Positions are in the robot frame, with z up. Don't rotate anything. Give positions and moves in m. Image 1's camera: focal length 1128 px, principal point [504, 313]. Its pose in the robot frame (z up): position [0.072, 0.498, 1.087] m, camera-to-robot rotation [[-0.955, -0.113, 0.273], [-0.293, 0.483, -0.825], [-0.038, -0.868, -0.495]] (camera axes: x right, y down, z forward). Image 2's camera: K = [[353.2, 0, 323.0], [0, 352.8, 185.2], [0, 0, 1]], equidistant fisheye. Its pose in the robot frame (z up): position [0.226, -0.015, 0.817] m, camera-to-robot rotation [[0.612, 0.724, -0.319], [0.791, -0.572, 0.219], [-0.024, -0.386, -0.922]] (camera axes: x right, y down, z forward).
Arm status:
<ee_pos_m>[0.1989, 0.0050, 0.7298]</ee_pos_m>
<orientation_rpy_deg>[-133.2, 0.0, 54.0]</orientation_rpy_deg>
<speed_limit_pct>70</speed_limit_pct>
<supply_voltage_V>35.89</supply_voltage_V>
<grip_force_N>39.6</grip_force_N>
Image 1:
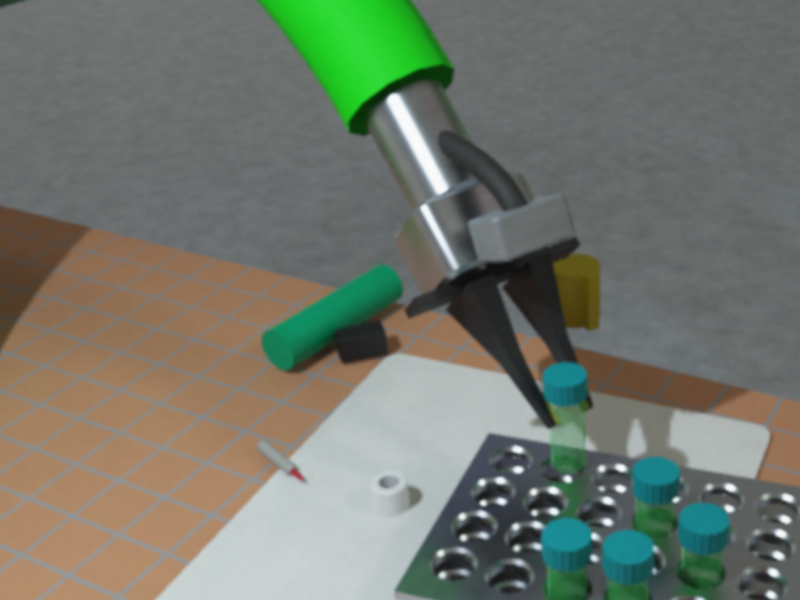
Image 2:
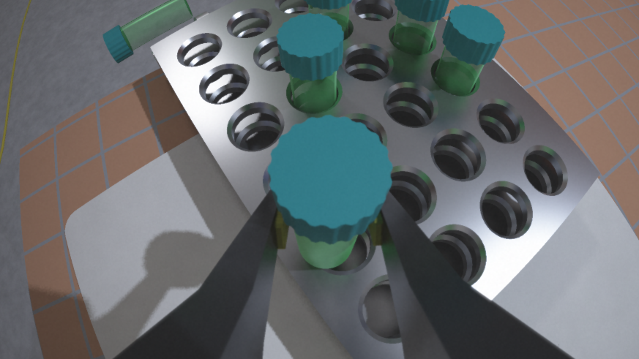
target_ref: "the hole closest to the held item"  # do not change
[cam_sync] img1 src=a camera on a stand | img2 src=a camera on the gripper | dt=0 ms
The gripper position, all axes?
[0.1989, 0.0050, 0.7298]
